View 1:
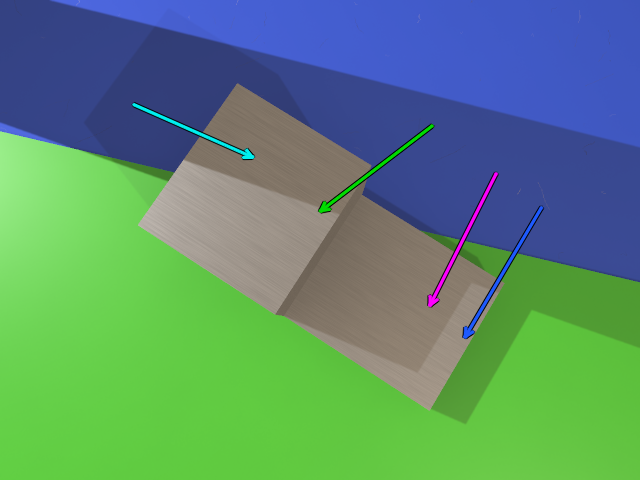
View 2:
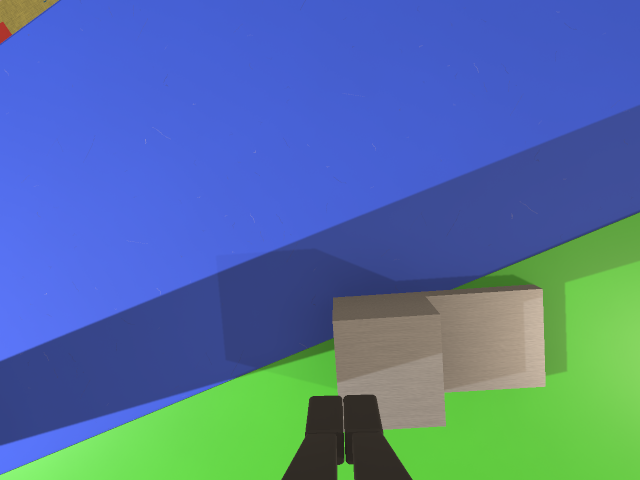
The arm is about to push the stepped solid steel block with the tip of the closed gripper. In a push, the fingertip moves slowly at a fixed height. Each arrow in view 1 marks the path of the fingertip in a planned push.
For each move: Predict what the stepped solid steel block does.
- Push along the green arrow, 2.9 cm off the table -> It slides along with almost no turn.
